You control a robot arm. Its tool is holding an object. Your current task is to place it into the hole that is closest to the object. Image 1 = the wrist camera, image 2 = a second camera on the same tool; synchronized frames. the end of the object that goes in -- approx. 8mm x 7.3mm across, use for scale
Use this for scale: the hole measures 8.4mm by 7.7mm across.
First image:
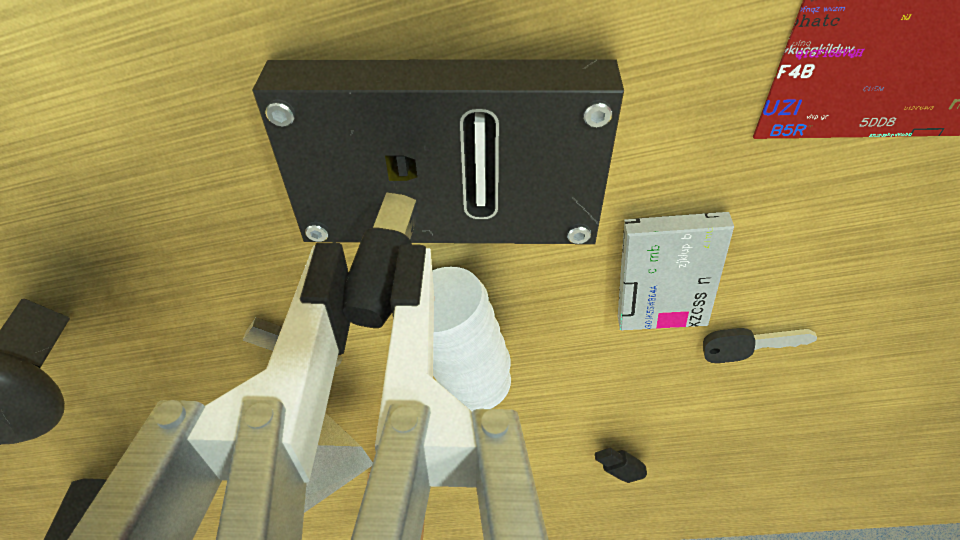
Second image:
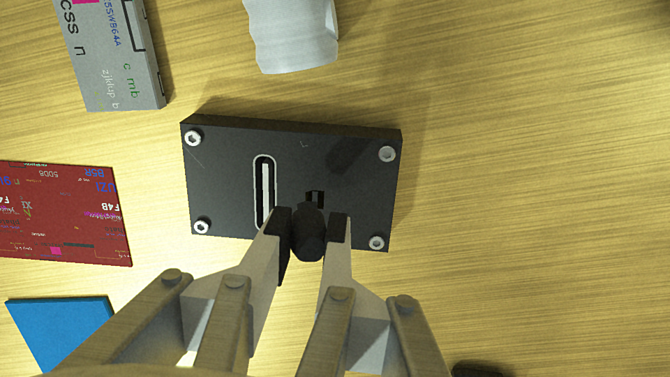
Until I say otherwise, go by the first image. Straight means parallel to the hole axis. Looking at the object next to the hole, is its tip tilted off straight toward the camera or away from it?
Its tip is tilted off toward the camera.

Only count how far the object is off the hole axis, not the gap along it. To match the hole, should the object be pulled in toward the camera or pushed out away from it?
Pulled in

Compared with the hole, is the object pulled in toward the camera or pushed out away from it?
Pushed out

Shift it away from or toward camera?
Toward

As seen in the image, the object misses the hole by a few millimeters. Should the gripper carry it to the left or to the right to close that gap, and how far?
To the left, 2 mm

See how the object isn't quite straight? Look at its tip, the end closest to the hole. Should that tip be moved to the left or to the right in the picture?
Left
